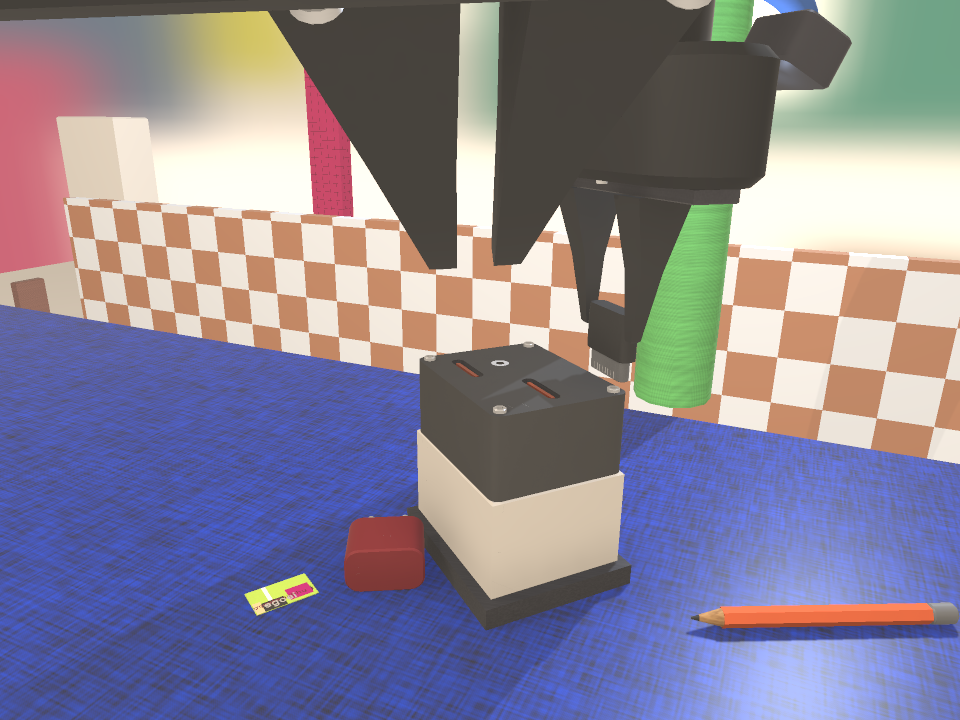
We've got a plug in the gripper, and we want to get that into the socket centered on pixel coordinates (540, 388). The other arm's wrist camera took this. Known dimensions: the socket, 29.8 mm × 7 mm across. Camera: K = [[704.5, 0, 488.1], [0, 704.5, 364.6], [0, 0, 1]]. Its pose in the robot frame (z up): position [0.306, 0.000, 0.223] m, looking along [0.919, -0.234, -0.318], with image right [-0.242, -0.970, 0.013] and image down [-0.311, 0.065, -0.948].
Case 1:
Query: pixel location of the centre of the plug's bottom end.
(609, 373)

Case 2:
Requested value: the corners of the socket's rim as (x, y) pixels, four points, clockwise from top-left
(519, 379), (531, 377), (563, 397), (550, 399)

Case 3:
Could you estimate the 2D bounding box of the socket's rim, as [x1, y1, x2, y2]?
[519, 377, 563, 399]

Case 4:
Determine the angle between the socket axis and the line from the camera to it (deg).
70

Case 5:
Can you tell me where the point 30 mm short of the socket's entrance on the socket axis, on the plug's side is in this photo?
(542, 328)

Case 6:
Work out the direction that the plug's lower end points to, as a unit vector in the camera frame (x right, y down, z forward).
[-0.01, 0.95, 0.32]

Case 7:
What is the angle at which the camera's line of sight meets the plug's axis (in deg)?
71

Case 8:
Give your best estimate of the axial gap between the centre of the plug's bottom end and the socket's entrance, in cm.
0.22

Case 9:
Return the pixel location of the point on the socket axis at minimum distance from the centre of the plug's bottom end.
(540, 383)

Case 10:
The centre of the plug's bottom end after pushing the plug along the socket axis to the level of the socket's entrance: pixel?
(608, 377)

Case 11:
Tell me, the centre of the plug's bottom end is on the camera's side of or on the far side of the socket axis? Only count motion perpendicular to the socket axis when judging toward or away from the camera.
far side

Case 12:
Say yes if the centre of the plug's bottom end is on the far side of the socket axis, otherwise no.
yes

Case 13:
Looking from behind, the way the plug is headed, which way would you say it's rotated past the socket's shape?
Clockwise.

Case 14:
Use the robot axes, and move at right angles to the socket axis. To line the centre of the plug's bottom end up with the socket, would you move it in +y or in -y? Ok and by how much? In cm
3.88 cm +y

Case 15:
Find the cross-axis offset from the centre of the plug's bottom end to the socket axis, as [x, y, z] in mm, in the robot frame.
[-7.9, 38.8, 0.0]

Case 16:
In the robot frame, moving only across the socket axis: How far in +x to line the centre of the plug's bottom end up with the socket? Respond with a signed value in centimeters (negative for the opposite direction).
-0.79

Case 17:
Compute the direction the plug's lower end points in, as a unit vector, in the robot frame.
[0.00, 0.00, -1.00]

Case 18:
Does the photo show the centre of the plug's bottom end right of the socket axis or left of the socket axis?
right

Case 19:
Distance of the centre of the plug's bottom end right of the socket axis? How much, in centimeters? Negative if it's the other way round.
3.31
